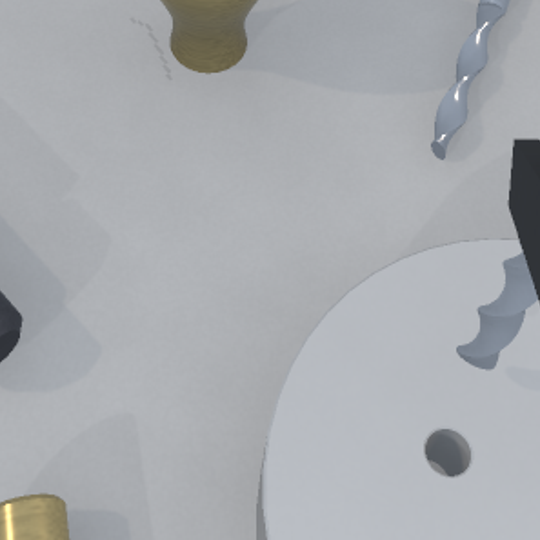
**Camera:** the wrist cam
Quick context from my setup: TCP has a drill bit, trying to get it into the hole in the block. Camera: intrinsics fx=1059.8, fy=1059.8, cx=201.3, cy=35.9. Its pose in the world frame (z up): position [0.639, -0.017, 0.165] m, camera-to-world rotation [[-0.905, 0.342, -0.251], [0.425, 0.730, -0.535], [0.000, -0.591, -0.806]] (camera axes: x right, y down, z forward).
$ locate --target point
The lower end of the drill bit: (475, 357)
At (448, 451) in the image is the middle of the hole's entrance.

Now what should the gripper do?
Shift the drill bit 4 mm left and 10 mm down in the image. Then guide it straight in.

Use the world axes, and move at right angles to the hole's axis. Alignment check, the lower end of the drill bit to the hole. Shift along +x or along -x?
+x

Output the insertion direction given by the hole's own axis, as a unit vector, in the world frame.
[0.00, 0.00, -1.00]

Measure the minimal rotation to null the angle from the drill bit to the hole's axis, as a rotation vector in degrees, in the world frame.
[0, 0, 0]
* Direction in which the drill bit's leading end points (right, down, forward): [0.00, 0.59, 0.81]
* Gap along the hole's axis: 7 mm
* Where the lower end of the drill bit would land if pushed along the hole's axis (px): (464, 375)
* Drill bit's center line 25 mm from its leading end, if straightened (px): (521, 279)
